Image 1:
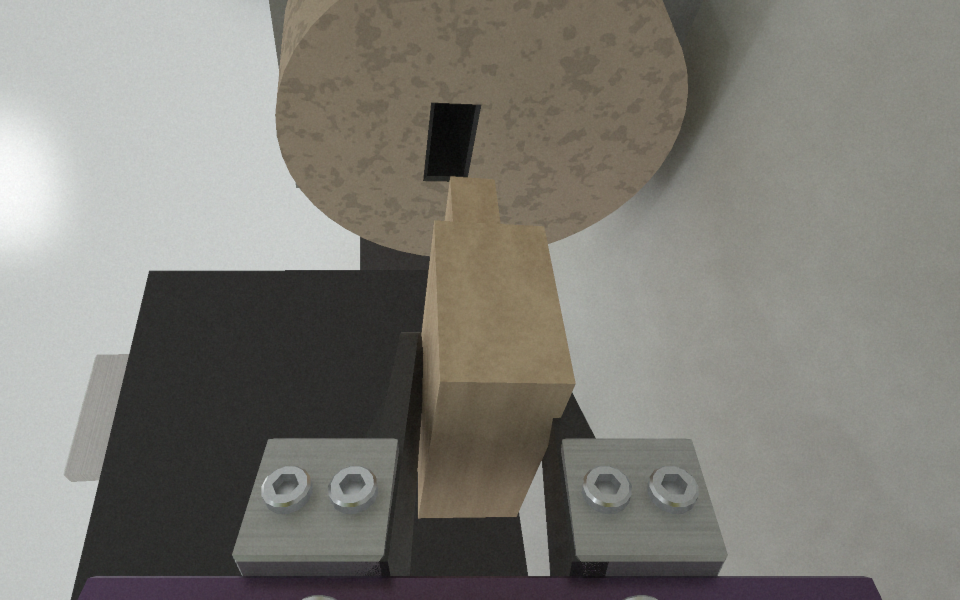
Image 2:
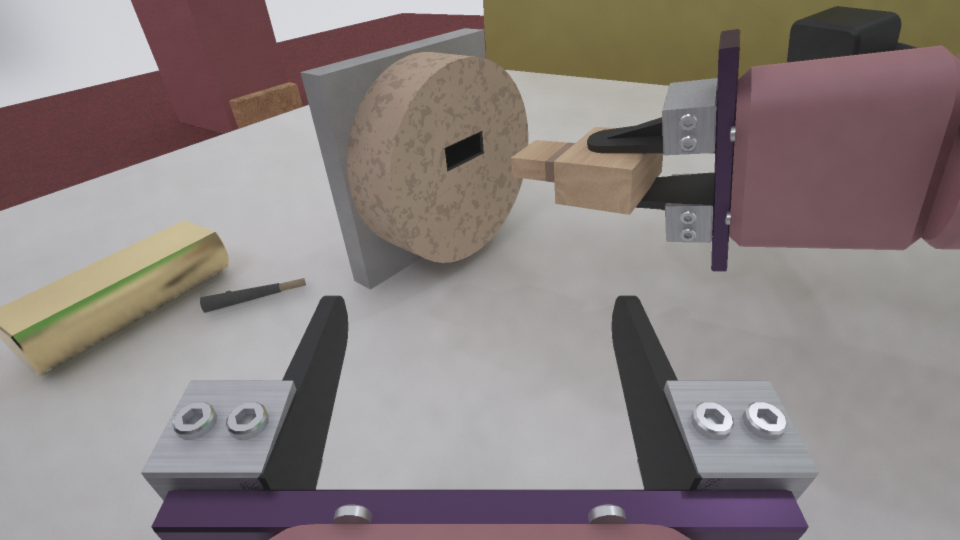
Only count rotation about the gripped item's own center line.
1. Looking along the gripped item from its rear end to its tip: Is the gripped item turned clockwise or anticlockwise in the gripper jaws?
Clockwise
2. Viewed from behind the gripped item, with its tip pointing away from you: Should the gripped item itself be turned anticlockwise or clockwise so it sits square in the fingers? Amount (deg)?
Anticlockwise, 7.8°
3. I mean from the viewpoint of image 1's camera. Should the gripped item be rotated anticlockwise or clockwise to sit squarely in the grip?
Anticlockwise
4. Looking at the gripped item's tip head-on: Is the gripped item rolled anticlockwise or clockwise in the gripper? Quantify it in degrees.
Anticlockwise, 7.8°
